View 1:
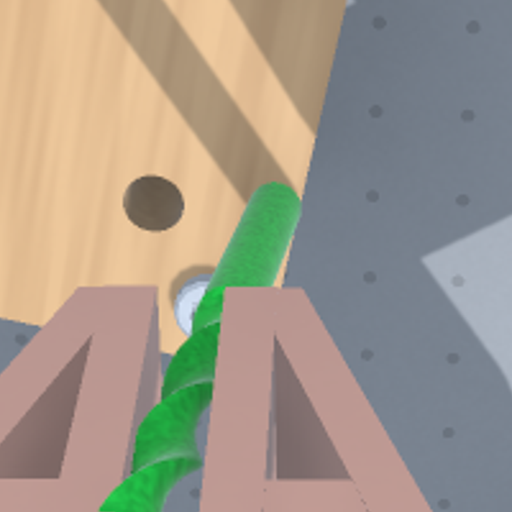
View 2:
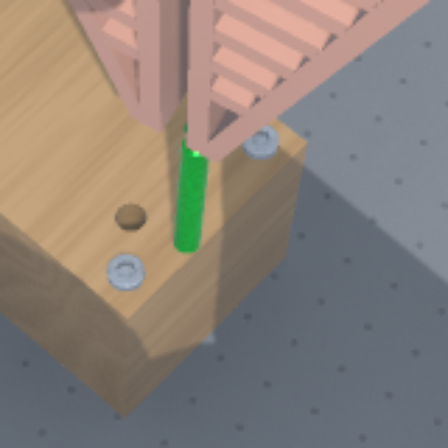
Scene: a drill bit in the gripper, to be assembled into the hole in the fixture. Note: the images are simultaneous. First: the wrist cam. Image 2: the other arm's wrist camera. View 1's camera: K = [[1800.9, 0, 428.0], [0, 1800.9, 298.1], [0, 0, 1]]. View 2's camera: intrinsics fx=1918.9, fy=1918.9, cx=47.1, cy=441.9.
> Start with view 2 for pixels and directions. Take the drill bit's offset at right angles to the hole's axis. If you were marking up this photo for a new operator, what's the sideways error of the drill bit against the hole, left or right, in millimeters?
Right, 9.2 mm

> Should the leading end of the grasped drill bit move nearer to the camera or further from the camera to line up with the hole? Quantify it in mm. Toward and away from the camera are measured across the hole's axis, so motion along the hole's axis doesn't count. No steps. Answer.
4.4 mm further

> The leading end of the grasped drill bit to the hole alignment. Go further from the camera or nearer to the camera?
Further

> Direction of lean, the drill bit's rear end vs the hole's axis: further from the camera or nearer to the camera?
Further

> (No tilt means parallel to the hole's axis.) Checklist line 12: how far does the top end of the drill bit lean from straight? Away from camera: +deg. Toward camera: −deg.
7°
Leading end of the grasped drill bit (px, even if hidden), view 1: (275, 205)
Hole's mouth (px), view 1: (153, 203)
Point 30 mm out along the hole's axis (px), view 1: (91, 378)
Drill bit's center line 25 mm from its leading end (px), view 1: (229, 311)
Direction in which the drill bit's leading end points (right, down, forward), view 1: [0.05, -0.34, 0.94]
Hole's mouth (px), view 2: (130, 217)
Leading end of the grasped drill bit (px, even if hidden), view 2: (186, 244)
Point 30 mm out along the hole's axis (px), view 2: (133, 119)
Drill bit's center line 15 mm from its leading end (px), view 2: (192, 188)
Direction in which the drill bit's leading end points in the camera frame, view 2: [0.01, 0.48, 0.88]
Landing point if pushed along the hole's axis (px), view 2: (186, 245)
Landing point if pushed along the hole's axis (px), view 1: (276, 204)
